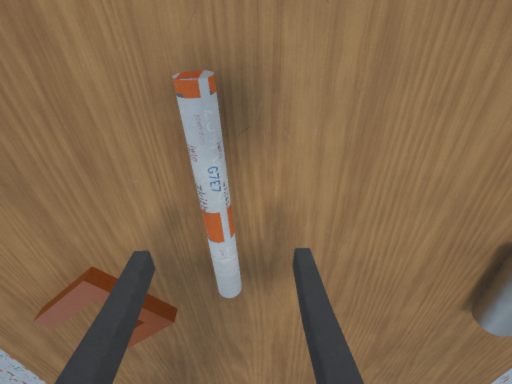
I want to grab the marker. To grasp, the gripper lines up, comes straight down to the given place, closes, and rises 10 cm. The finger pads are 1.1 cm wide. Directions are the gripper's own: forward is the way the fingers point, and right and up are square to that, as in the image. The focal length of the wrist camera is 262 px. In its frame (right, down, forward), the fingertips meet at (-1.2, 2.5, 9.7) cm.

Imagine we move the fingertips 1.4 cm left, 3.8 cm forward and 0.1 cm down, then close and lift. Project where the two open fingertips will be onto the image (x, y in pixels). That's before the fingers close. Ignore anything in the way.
(147, 198) and (254, 197)

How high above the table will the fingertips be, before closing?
1.5 cm

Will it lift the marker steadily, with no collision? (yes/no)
no
